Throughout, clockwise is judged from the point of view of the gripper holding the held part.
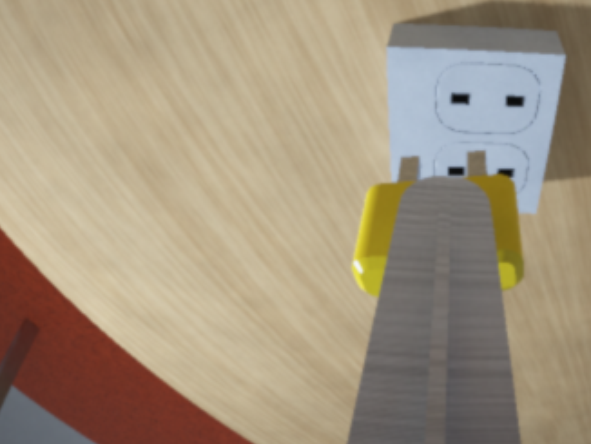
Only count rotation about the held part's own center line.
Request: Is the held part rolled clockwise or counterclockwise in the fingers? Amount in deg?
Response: Counterclockwise, 9°
